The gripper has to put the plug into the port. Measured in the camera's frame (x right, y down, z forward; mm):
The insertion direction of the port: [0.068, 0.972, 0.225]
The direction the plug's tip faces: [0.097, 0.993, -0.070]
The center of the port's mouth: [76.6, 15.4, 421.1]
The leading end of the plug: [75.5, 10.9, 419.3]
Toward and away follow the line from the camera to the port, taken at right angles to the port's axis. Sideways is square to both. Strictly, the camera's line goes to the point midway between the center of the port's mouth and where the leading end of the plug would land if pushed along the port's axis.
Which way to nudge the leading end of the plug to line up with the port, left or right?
Right
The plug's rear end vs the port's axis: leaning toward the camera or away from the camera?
Away
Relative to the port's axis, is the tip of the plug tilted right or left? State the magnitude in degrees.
Right, 5 degrees
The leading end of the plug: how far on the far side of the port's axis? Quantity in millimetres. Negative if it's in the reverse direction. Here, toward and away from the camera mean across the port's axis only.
-1
